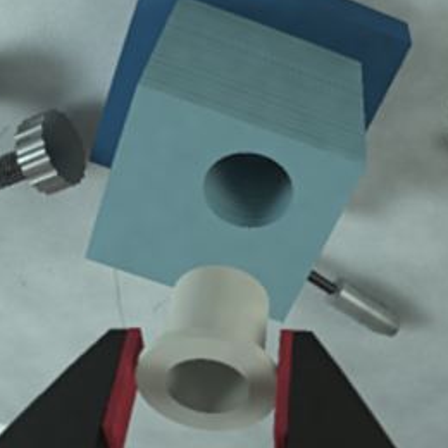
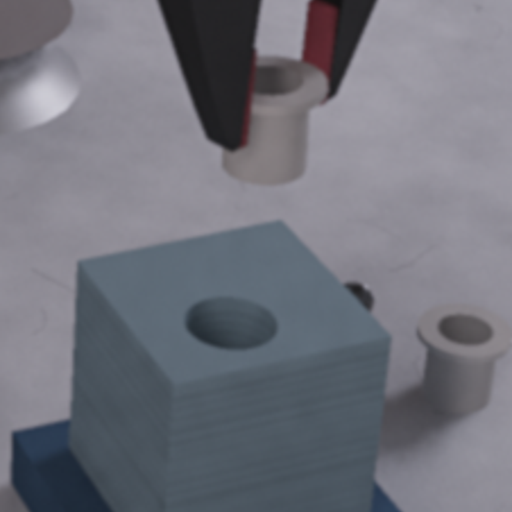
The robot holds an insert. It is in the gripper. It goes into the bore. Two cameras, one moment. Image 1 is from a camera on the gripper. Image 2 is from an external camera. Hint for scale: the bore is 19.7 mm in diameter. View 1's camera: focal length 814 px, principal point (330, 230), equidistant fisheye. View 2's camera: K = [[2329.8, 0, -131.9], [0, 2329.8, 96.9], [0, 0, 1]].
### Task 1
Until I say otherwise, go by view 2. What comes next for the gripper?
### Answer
Move the insert 4.0 mm left and 1.8 mm to the far side. Then slide it straight in.
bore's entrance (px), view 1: (248, 191)
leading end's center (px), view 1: (220, 301)
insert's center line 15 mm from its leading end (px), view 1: (210, 367)
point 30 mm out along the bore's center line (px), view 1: (233, 282)
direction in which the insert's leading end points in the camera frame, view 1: [0.02, -0.63, 0.77]
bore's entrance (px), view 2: (230, 323)
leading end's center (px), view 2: (263, 165)
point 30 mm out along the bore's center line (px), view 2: (240, 202)
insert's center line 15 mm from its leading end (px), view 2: (267, 99)
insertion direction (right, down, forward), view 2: [0.01, 0.87, 0.49]
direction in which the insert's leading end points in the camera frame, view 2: [0.03, 0.89, 0.45]
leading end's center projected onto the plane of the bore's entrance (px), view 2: (249, 329)
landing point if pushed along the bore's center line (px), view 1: (242, 174)
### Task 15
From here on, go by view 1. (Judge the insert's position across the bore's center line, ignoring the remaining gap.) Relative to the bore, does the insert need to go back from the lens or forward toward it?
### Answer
Back from the lens, 4.0 mm.
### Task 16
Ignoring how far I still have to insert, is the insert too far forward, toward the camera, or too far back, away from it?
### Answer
It's too far forward.
